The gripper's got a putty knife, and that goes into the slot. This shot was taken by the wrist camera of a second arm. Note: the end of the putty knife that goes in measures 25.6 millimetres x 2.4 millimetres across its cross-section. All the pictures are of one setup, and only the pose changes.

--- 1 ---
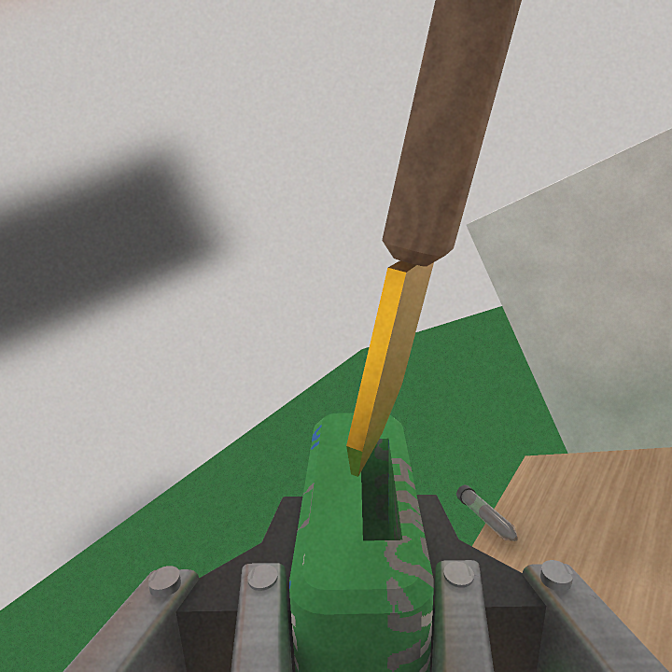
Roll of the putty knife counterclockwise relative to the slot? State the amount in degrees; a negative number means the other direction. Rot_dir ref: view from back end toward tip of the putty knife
-18
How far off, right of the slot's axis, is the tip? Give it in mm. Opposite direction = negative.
-2

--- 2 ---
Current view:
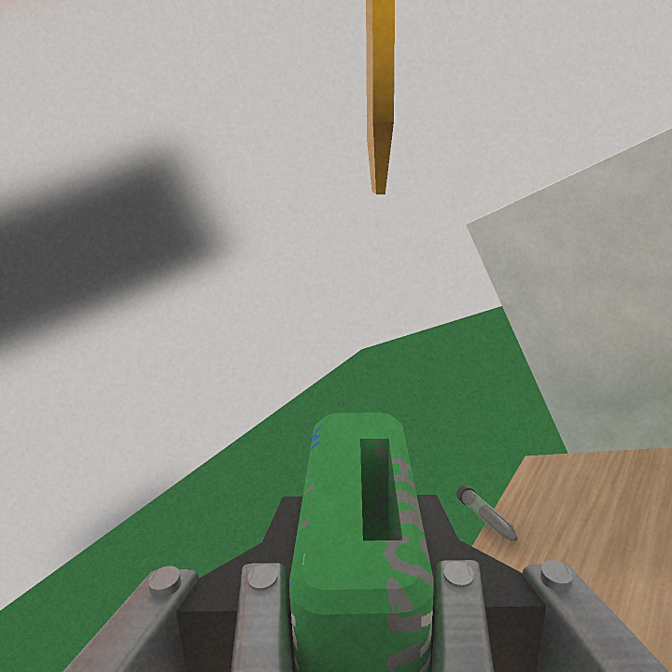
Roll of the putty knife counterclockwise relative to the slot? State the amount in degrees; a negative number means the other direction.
0
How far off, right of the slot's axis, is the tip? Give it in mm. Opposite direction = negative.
0

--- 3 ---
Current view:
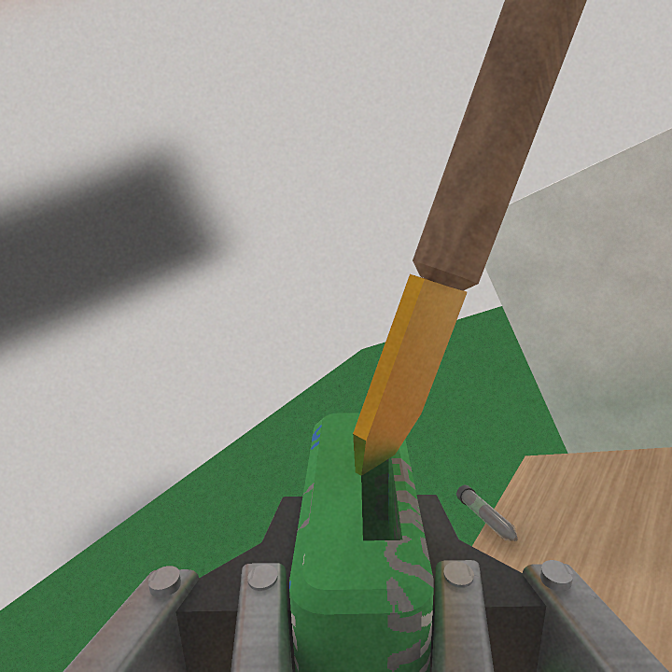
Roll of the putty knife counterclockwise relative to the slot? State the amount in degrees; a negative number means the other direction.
-30
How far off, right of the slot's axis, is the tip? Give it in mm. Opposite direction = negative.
0

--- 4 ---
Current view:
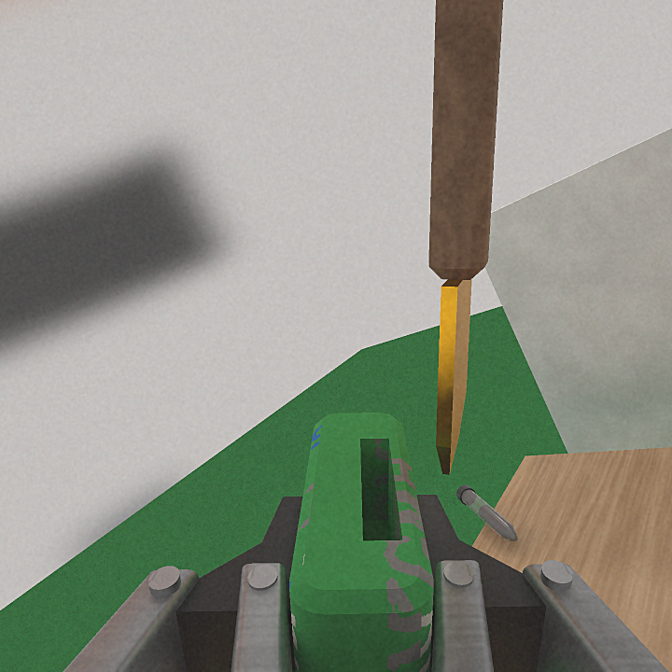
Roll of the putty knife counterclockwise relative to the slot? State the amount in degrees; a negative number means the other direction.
-18
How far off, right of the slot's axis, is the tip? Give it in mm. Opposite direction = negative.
13

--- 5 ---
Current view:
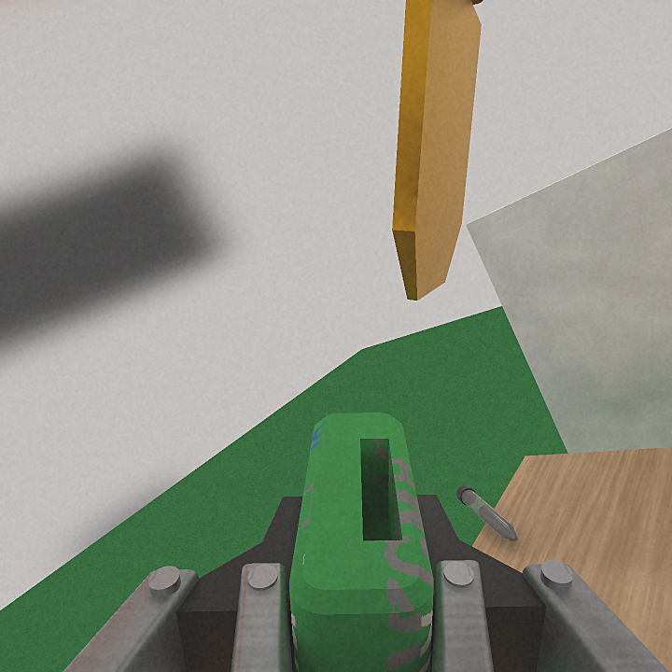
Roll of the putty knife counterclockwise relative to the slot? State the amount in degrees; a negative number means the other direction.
-23
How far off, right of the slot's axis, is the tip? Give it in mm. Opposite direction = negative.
7

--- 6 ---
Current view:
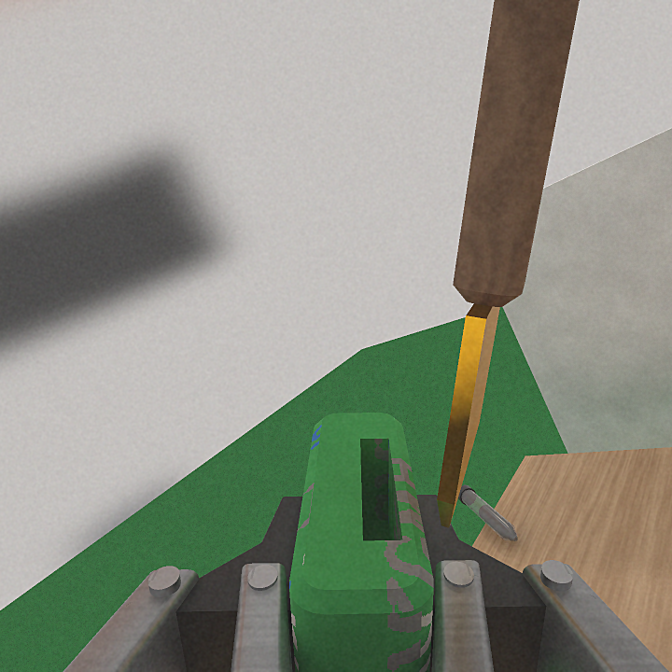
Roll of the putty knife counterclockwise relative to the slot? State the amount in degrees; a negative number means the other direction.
-21
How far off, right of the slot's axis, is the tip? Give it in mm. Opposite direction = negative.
13

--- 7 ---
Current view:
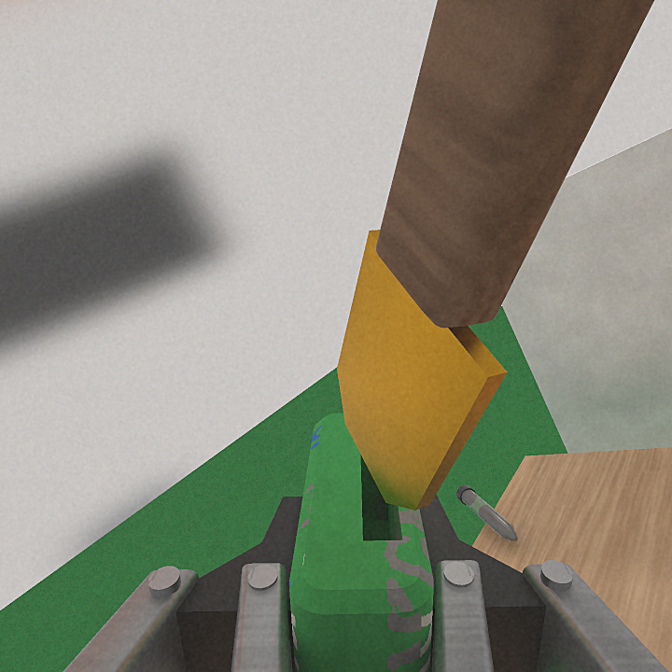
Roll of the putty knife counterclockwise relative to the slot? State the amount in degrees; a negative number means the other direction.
27
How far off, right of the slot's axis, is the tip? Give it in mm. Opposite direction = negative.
-2

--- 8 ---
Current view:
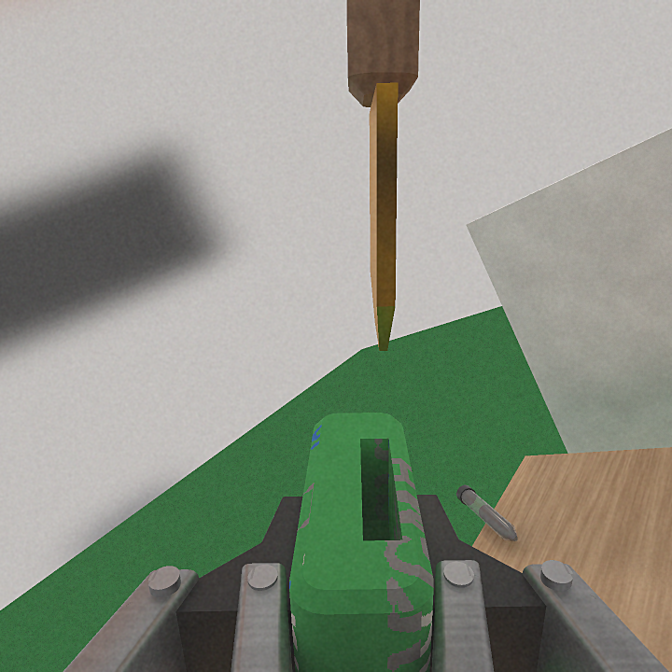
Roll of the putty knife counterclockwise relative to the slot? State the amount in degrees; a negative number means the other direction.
0
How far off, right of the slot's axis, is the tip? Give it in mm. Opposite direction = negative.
0
